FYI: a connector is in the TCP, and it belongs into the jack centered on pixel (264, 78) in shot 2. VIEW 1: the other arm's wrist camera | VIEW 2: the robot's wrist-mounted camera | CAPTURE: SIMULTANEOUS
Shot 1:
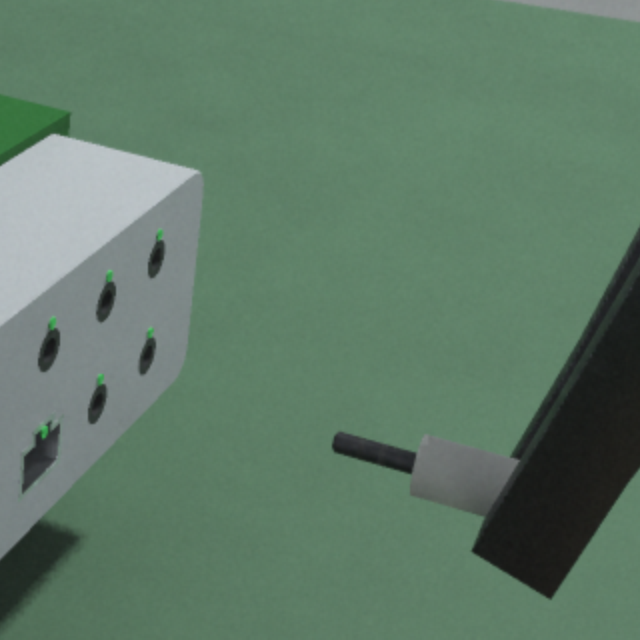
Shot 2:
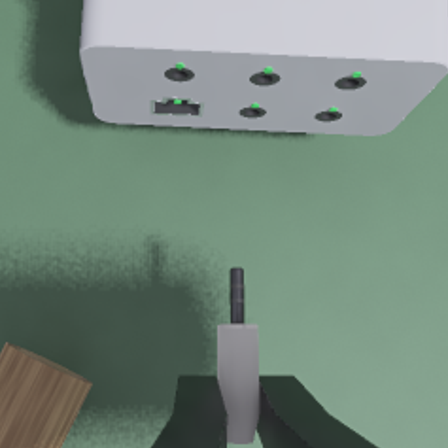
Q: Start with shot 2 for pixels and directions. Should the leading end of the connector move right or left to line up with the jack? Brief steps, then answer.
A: Tip at x=236, y=268, jack at x=264, y=78
Gap along the axis ≈ 44.1 mm
Pushed straight in, it lands at x=242, y=97
Its miss has a component of 21.5 px left
Scale that way ≈ 4.11 px/mm
Offset = 21.5 / 4.11 = 5.2 mm
Final answer: Right
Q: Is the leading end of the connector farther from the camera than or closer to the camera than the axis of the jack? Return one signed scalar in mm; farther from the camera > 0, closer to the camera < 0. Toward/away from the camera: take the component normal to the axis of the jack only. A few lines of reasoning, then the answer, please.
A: Shot 2: tip at x=236, y=268, jack at x=264, y=78
Shot 1: tip at x=334, y=441, jack at x=106, y=301
Let g be the gap along the axis, d the offset away from shot 2's camera, and s the offset to the right in shot 2
s ≈ -5.2 mm
In shot 2 it looks 44.0 mm out along the axis: 0.9 g + 0.44 d + 0.01 s = 44.0
In shot 1 it looks 11.2 mm across the axis (down is positive): 0.8 d - 0.6 s = 11.2
Solving: g = 44.0 mm, d = 10.1 mm
Final answer: 10.1
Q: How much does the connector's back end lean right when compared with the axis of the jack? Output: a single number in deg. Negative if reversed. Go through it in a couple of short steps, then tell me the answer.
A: Tip at x=236, y=268
30 mm back along its center line: x=238, y=392
If it were straight, that would be at x=232, y=392
The difference has a component of 6.2 px right
At about 4.24 px/mm, that's 6.2 / 4.24 = 1.5 mm
Its back end leans asin(1.5 / 30) = 3° that way, so its tip points left
Final answer: 3
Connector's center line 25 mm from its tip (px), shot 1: x=486, y=484
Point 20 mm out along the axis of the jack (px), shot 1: x=213, y=332
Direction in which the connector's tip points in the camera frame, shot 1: [-0.93, -0.20, 0.31]
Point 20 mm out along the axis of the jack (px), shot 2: x=262, y=159
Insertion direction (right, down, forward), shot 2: [0.05, -0.99, 0.14]
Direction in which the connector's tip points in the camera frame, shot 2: [0.00, -0.99, 0.14]
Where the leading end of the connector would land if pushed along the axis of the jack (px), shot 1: x=91, y=366
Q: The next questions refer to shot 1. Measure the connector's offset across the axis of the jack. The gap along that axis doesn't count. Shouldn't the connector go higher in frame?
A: Yes
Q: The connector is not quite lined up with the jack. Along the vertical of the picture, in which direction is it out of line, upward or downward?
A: Downward
